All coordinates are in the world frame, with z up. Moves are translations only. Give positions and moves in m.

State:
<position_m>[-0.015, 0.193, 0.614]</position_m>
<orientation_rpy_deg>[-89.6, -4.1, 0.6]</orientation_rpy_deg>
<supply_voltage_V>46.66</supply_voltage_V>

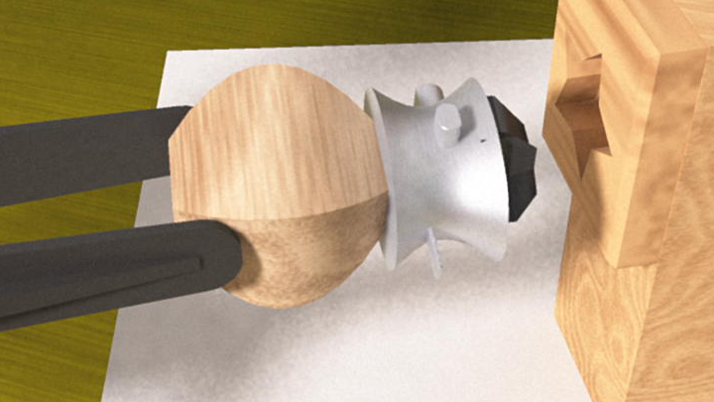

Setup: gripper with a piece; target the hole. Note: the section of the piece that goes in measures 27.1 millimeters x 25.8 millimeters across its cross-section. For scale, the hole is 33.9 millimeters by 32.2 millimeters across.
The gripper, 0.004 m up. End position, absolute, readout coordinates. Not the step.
[-0.015, 0.193, 0.618]
